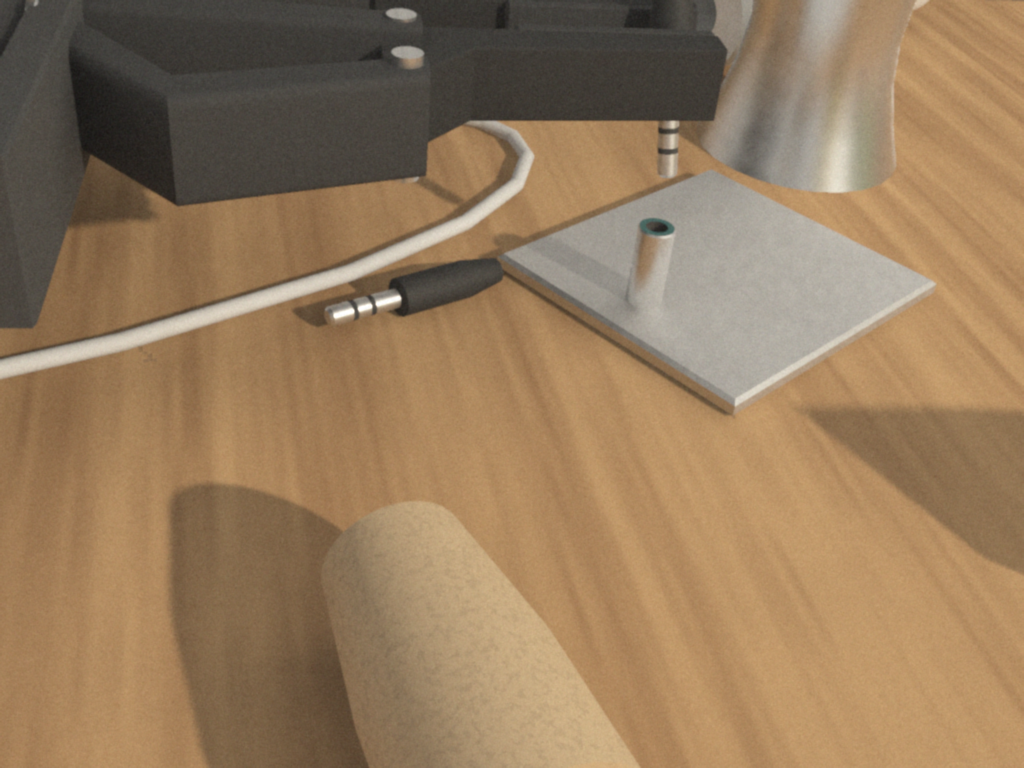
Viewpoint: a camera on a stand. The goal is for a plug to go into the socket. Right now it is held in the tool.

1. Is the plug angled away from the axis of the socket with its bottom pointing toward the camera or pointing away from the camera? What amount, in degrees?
toward, 11°

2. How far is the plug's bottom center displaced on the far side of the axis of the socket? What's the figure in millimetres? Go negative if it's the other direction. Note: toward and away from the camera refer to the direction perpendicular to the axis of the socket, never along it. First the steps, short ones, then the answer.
Bottom at [666, 176], socket at [657, 227]
Gap along the axis ≈ 8.2 mm
Pushed straight in, it lands at [659, 217]
Its miss has a component of 9.8 px away from the camera
Scale that way ≈ 2.69 px/mm
Offset = 9.8 / 2.69 = 3.6 mm
Answer: +3.6

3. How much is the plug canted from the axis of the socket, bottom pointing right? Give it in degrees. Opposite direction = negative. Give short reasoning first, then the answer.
Bottom at [666, 176]
20 mm back along its center line: [670, 59]
If it were straight, that would be at [687, 66]
The difference has a component of 18.4 px left
At about 6.05 px/mm, that's 18.4 / 6.05 = 3.0 mm
Its back end leans asin(3.0 / 20) = 9° that way, so its bottom points right
Answer: +9

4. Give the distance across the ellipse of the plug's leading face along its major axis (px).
14 px

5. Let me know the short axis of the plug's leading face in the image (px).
4 px

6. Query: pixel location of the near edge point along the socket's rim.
[656, 232]

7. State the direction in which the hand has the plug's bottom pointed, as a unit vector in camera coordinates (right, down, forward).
[0.02, 0.91, 0.42]
